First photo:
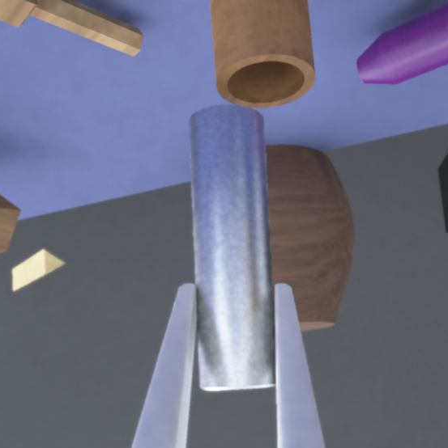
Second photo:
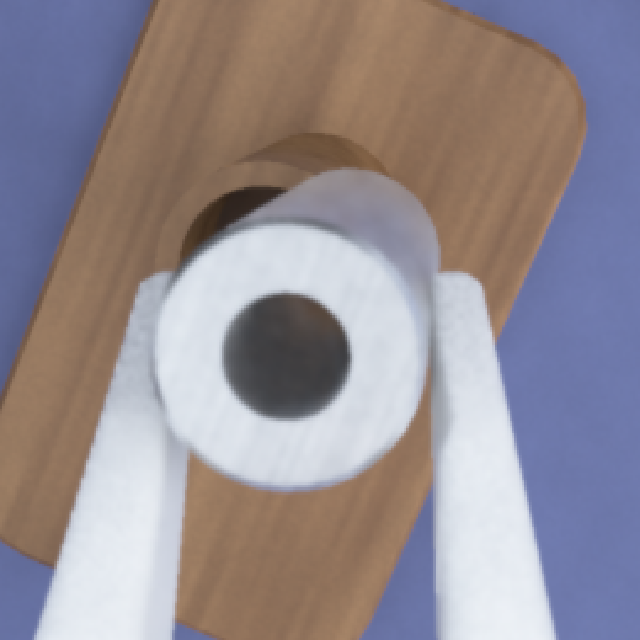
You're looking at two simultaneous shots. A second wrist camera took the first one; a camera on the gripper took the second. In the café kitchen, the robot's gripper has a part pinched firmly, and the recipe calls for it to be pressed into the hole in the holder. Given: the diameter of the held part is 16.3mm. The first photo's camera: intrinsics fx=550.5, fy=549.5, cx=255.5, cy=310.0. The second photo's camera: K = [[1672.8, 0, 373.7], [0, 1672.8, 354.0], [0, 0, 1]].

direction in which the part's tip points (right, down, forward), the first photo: [-0.05, -0.99, 0.09]
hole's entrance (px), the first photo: x=265, y=83

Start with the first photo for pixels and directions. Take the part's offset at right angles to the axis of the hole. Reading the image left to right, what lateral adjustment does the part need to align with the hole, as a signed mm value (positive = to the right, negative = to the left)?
+9 mm
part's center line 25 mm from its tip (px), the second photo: x=329, y=290
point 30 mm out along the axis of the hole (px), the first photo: x=278, y=219

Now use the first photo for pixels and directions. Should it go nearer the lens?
Yes

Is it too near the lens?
No
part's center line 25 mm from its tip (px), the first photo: x=232, y=235

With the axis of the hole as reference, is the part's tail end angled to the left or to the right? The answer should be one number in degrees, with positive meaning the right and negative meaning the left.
-2
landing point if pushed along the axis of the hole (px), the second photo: x=357, y=248
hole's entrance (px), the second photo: x=263, y=271
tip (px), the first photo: x=226, y=122
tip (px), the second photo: x=350, y=258

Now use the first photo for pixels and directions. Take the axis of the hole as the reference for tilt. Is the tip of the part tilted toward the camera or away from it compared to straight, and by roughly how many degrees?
Toward the camera, 2°

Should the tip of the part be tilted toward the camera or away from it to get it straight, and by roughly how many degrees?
Away from the camera, 2°
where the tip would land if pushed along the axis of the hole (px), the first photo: x=224, y=92
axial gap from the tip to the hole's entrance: 7 mm

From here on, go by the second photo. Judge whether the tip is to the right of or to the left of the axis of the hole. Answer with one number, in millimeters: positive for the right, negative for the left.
9

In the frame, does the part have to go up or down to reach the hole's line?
It has to go down in the frame.

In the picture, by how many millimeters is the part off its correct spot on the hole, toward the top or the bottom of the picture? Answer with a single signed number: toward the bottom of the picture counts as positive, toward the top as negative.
-2 mm
